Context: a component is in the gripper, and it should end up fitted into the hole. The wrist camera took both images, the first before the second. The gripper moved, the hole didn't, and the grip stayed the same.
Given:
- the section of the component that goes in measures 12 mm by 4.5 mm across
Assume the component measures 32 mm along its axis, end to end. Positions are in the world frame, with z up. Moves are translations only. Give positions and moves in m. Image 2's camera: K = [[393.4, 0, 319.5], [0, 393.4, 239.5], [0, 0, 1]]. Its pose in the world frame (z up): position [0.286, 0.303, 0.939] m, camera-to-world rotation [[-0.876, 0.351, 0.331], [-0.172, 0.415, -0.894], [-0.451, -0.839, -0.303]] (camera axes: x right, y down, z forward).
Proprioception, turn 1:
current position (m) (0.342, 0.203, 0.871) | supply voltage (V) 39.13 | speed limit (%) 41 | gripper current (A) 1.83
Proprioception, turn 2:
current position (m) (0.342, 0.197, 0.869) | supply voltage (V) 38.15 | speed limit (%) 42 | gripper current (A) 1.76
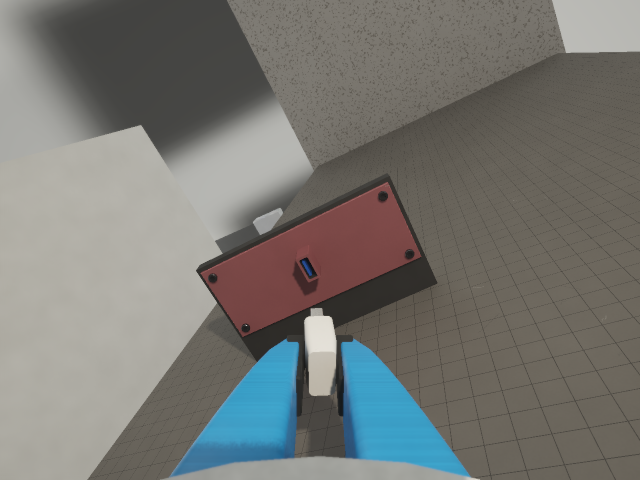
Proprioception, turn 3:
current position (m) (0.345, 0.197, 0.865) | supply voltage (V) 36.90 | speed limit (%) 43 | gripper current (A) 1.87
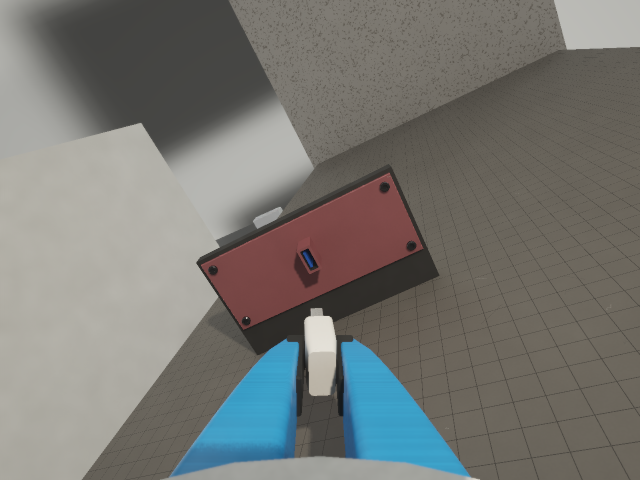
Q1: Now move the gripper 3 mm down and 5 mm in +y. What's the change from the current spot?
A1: (0.000, 0.005, -0.003)
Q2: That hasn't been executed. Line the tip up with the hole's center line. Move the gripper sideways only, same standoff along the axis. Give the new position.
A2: (0.350, 0.198, 0.865)
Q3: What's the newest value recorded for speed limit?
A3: 43%
